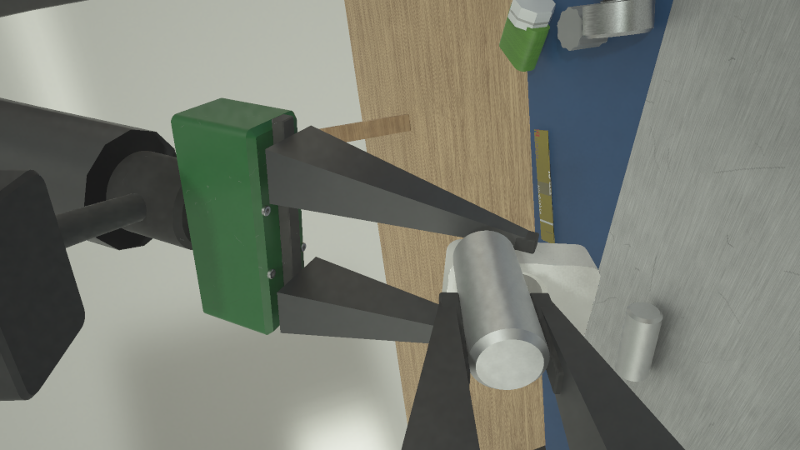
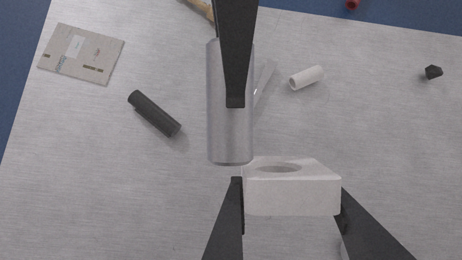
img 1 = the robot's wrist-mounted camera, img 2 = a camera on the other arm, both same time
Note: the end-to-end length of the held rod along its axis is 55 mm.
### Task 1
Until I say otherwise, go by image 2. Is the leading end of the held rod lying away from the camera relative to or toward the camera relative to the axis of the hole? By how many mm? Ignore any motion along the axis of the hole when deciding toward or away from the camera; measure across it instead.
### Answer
toward, 17.7 mm

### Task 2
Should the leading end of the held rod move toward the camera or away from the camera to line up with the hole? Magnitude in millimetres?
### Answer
away, 17.7 mm
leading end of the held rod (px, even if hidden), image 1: [483, 254]
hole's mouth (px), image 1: [514, 300]
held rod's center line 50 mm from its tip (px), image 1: [506, 351]
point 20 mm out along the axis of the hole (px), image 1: [524, 334]
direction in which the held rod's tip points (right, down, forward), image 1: [0.01, -0.48, 0.87]
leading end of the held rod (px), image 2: [229, 162]
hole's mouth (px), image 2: [275, 166]
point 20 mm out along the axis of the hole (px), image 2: [276, 128]
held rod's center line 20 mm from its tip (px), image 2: [229, 119]
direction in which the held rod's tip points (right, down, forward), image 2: [0.00, 1.00, 0.09]
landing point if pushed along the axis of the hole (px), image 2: [230, 173]
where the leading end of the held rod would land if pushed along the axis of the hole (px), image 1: [481, 246]
